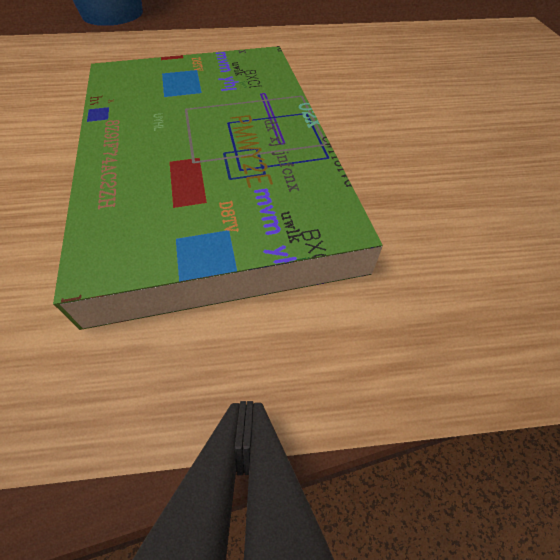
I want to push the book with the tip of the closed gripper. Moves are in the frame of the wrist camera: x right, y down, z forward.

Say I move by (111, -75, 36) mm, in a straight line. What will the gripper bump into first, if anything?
Nothing
